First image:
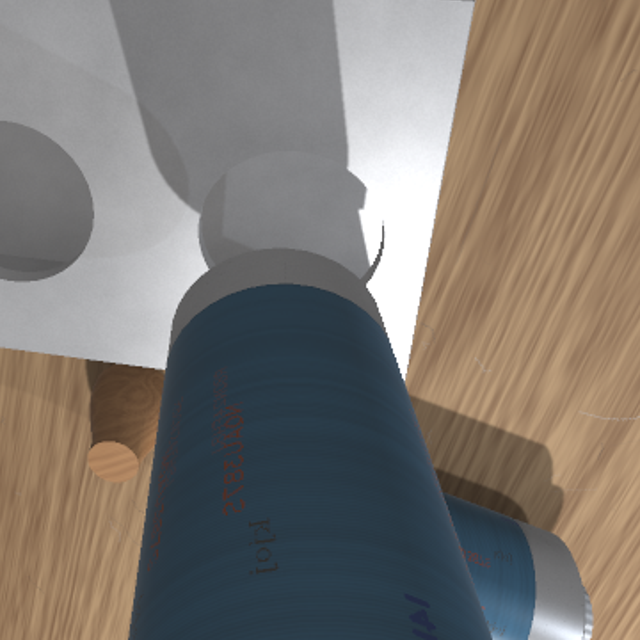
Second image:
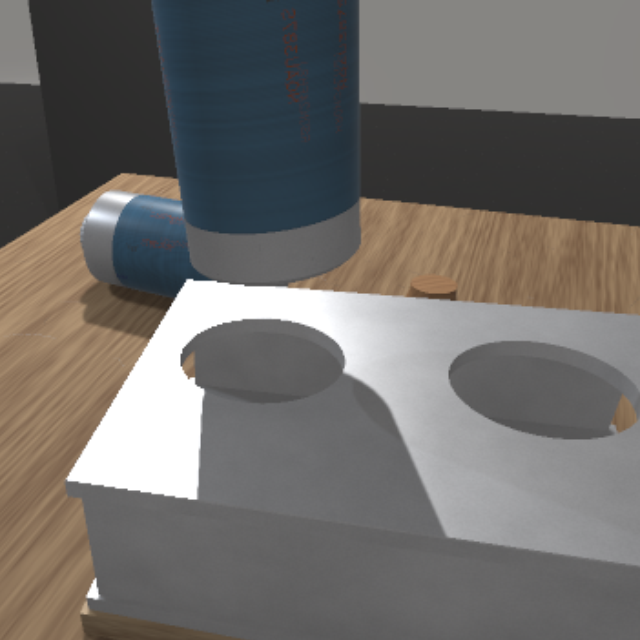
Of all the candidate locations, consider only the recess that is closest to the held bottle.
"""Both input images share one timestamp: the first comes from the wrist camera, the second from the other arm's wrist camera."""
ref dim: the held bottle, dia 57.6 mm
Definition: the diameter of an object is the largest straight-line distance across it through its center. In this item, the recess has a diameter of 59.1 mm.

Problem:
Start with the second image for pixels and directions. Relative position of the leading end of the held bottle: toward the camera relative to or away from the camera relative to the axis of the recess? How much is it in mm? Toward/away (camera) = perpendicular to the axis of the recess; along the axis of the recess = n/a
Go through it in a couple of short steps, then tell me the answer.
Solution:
The second image: leading end at (274, 253), recess at (261, 356)
The first image: leading end at (276, 336), recess at (289, 237)
Let g be the gap along the axis, d the offset away from the second image's camera, and s the offset to the right in the second image
s ≈ 3.2 mm
In the second image it looks 35.4 mm out along the axis: 0.86 g + 0.51 d = 35.4
In the first image it looks 26.8 mm out along the axis: 0.49 g + 0.87 d + 0.1 s = 26.8
Solving: g = 34.7 mm, d = 10.9 mm
Answer: Away, 10.9 mm
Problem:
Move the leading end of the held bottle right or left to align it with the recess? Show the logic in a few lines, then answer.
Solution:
Leading end at (274, 253), recess at (261, 356)
Gap along the axis ≈ 34.8 mm
Pushed straight in, it lands at (271, 342)
Its miss has a component of 8.9 px right
Scale that way ≈ 2.75 px/mm
Offset = 8.9 / 2.75 = 3.2 mm
Answer: Left
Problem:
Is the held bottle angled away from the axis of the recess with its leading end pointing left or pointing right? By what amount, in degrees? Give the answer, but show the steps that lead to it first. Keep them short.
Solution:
Leading end at (274, 253)
50 mm back along its center line: (261, 95)
If it were straight, that would be at (280, 95)
The difference has a component of 18.5 px left
At about 3.33 px/mm, that's 18.5 / 3.33 = 5.6 mm
Its rear end leans asin(5.6 / 50) = 6° that way, so its leading end points right
Answer: Right, 6°
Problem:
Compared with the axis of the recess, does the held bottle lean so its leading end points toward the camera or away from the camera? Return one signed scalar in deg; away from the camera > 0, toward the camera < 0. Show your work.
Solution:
If it were straight, the held bottle would be seen about 67° from end-on
It's seen about 69° from end-on
Its rear end leans 69 - 67 = 2° away from the camera, so its leading end points toward the camera
Answer: -2
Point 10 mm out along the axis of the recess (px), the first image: (288, 253)
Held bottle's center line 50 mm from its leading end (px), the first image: (292, 501)
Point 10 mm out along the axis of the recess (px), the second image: (262, 332)
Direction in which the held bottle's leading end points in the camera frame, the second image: [0.15, 0.81, 0.56]
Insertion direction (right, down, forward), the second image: [0.04, 0.80, 0.60]
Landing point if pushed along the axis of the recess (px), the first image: (281, 267)
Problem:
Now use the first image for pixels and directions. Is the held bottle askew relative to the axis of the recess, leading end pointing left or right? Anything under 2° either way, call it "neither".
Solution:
Left
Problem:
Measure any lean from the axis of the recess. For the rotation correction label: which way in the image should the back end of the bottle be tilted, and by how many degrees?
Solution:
Left, 7°
